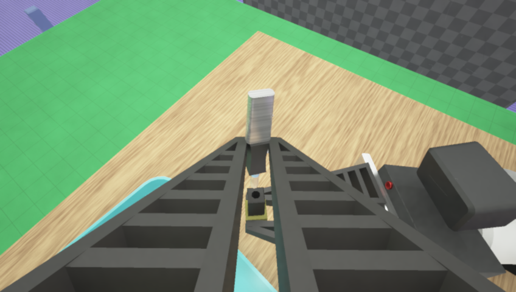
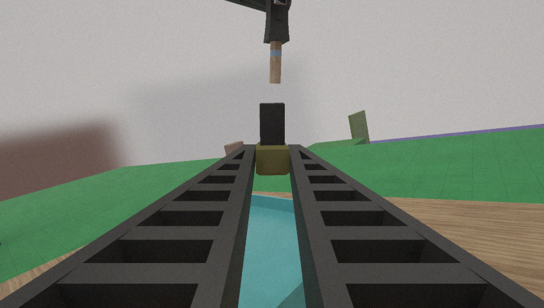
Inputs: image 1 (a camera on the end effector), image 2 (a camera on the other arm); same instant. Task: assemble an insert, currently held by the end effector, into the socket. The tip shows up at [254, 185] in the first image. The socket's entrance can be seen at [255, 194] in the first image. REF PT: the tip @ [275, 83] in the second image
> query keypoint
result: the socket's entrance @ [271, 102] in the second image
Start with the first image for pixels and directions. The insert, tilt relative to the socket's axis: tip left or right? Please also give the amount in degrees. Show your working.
Tip at [254, 185]
30 mm back along its center line: [257, 138]
If it were straight, that would be at [253, 140]
The difference has a component of 4.2 px right
At about 2.77 px/mm, that's 4.2 / 2.77 = 1.5 mm
Its back end leans asin(1.5 / 30) = 3° that way, so its tip points left
Answer: Left, 3°
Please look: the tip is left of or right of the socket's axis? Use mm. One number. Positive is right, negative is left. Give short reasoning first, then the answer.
Tip at [254, 185], socket at [255, 194]
Gap along the axis ≈ 6.3 mm
Pushed straight in, it lands at [254, 192]
Its miss has a component of 1.6 px left
Scale that way ≈ 2.11 px/mm
Offset = 1.6 / 2.11 = 0.8 mm
Answer: -0.8
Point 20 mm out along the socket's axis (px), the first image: [255, 169]
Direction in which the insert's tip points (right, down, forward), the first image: [-0.06, 0.69, 0.72]
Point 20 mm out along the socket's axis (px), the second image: [271, 38]
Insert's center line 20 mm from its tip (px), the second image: [276, 17]
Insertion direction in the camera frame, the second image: [0.01, 0.98, 0.21]
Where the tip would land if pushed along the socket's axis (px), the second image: [275, 102]
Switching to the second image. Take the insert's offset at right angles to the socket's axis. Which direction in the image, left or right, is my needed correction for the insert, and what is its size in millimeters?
Left, 1.2 mm
